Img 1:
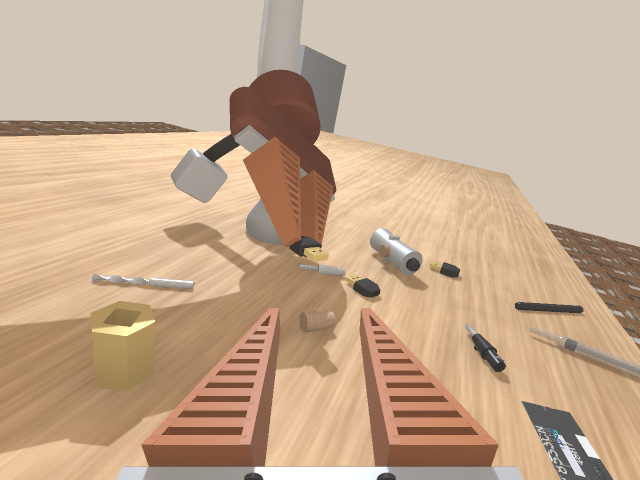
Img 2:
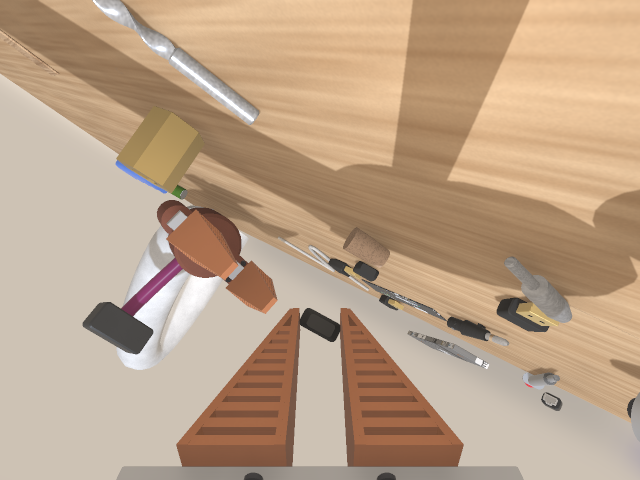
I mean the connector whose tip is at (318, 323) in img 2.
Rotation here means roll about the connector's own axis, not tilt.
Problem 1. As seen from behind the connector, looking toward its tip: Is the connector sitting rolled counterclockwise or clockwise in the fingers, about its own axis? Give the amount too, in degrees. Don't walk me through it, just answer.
28 degrees clockwise

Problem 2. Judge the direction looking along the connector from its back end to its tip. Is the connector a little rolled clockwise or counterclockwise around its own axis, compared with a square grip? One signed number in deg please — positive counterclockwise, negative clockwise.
-28

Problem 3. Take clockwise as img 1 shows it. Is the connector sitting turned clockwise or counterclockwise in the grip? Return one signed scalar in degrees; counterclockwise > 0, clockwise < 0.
28

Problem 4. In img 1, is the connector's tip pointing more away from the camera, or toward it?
toward

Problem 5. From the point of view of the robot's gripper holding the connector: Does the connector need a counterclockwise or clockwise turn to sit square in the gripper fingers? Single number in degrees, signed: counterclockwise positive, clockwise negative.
28
